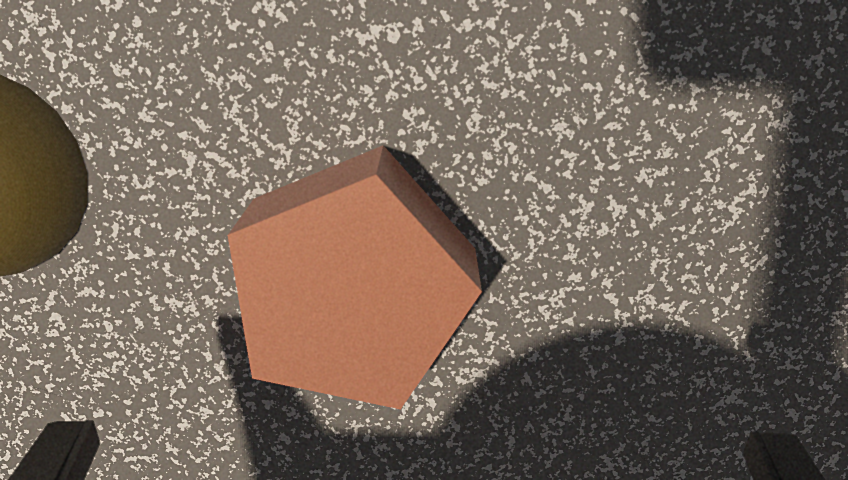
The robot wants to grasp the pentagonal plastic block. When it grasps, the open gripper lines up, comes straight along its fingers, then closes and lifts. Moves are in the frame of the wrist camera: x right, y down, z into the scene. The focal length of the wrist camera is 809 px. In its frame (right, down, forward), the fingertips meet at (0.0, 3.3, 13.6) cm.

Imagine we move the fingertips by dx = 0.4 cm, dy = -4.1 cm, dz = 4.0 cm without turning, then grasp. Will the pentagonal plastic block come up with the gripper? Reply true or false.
true

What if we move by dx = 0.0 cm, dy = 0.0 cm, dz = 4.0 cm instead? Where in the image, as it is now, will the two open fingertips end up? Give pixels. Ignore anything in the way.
(170, 387) and (670, 395)

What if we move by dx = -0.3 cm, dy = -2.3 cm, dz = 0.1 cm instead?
(86, 294) and (728, 305)

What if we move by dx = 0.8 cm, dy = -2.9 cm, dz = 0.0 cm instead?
(147, 260) and (795, 271)
